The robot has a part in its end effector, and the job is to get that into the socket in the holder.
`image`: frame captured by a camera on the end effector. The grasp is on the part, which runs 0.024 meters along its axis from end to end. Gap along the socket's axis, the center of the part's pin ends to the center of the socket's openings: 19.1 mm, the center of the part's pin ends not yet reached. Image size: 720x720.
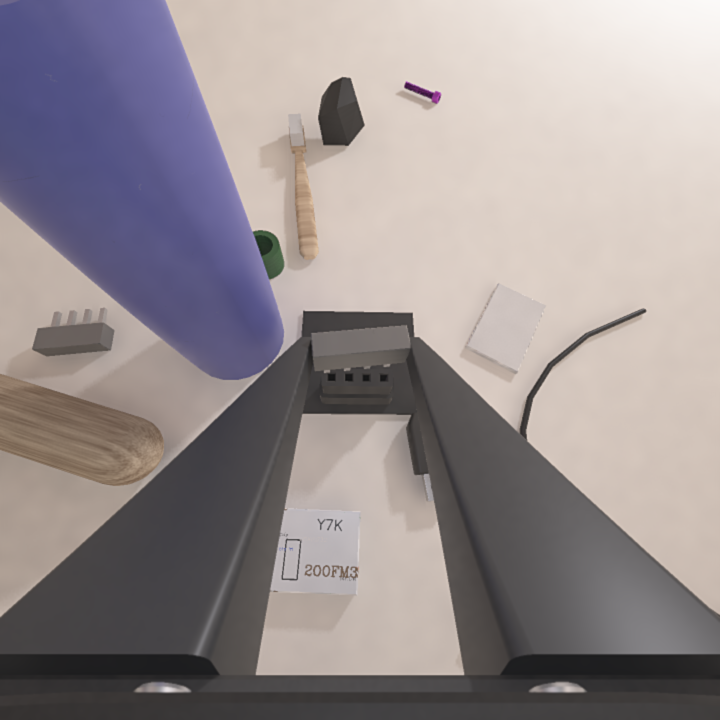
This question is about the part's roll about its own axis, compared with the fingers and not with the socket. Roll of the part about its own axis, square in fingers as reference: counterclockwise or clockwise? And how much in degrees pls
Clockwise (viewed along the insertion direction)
8° counterclockwise

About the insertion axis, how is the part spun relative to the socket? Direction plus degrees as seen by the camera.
CCW 8°

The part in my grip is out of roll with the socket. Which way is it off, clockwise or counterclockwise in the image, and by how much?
Counterclockwise, by 8°.

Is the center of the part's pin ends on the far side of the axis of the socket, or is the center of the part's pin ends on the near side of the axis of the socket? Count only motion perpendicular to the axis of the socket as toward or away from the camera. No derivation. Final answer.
Near side

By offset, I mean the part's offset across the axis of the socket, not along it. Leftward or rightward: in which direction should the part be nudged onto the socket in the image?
Rightward
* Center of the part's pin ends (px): (356, 366)
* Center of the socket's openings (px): (357, 377)
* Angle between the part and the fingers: 55°
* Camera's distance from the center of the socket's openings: 15.3 cm
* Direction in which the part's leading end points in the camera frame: [-0.07, 0.38, 0.92]
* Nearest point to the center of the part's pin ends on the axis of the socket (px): (358, 361)
